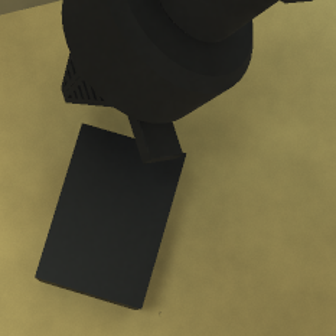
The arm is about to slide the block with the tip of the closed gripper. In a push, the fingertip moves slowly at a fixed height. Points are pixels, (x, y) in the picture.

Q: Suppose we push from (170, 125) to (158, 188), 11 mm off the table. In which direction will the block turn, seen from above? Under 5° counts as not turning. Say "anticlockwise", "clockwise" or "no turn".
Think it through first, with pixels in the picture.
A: In the picture, it goes mostly down.
The center of mass is at (109, 220).
The push's line passes right of the center of mass.
Pushing down, right of the center of mass, turns it clockwise.
Answer: clockwise
